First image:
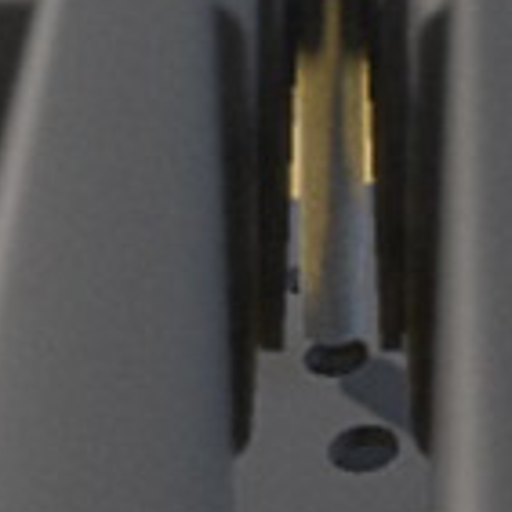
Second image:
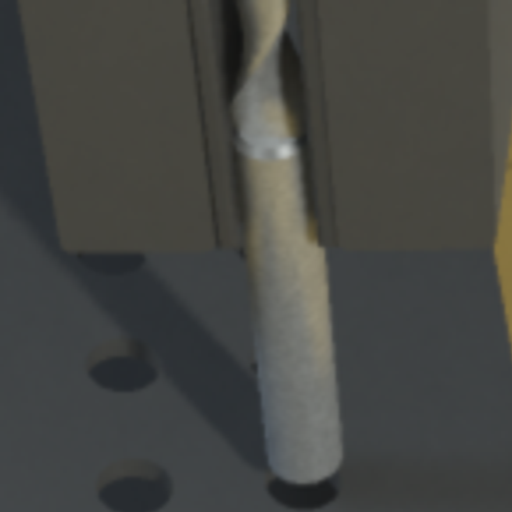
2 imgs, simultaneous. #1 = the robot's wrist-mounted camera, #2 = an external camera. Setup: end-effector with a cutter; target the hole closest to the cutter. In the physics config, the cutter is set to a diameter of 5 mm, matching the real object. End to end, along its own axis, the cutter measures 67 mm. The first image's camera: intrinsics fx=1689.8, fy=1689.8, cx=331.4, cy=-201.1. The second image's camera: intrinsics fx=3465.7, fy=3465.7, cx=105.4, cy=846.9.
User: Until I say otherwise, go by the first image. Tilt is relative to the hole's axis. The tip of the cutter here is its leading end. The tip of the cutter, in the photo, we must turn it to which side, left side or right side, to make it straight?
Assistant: right

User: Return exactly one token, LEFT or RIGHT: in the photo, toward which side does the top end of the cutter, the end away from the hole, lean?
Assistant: RIGHT

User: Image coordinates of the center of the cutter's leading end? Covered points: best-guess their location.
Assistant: [331, 331]

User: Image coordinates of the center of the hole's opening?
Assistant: [336, 356]

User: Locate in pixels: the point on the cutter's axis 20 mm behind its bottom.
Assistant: [331, 92]

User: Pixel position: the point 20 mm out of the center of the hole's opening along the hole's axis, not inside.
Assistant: [300, 124]

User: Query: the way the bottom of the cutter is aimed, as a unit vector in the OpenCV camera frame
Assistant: [0.00, 0.96, 0.26]

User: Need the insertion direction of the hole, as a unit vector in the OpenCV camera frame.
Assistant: [0.13, 0.95, 0.28]

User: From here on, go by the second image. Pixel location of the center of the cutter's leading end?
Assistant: [305, 460]

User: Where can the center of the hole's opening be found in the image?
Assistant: [302, 481]

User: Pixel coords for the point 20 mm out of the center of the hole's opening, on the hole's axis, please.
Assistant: [323, 265]

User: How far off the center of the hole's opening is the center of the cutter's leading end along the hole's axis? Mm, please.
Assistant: 2.2 mm

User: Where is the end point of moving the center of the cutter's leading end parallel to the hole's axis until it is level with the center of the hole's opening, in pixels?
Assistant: [303, 482]

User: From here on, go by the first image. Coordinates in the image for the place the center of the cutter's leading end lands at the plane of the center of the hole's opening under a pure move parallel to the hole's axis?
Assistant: [335, 355]
